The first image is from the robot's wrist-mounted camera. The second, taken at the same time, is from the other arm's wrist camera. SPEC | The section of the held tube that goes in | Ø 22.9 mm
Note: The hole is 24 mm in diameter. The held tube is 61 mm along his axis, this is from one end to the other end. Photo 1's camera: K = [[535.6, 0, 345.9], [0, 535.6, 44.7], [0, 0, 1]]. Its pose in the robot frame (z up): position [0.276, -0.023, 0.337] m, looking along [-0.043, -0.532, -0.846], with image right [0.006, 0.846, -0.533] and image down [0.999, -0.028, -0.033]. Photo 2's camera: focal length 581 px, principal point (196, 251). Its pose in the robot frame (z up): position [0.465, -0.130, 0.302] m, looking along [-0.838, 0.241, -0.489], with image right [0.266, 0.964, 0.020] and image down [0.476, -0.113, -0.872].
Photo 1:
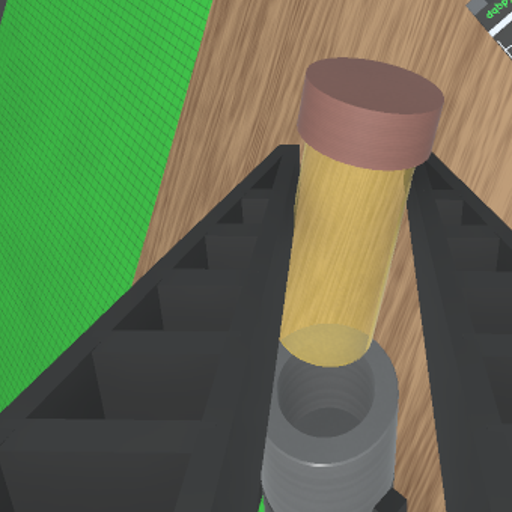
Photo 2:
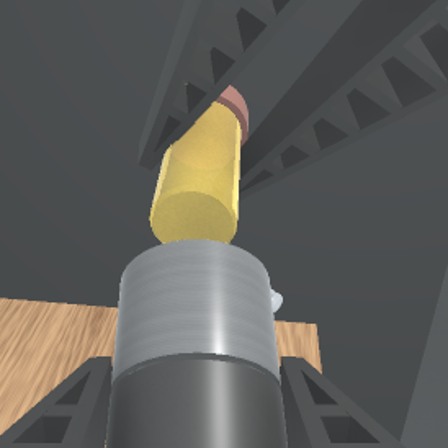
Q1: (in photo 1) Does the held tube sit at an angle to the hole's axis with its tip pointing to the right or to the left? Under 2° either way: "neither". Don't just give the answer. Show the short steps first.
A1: Tip at (323, 326)
50 mm back along its center line: (364, 131)
If it were straight, that would be at (318, 140)
The difference has a component of 47.7 px to the right
At about 5.08 px/mm, that's 47.7 / 5.08 = 9.4 mm
Its rear end leans asin(9.4 / 50) = 11° that way, so its tip points to the left
Final answer: left
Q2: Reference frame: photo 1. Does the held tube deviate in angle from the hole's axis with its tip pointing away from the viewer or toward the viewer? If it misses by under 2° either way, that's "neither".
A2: toward
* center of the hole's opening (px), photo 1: (326, 385)
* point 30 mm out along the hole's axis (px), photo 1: (323, 294)
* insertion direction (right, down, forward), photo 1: [0.00, 0.92, 0.39]
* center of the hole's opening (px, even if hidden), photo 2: (195, 286)
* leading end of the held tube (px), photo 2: (193, 224)
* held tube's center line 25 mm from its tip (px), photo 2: (200, 173)
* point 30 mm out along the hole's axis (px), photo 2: (194, 196)
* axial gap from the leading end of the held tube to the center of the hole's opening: 19.7 mm
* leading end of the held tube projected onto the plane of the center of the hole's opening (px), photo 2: (193, 286)
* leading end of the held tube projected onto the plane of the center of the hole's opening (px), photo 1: (324, 384)
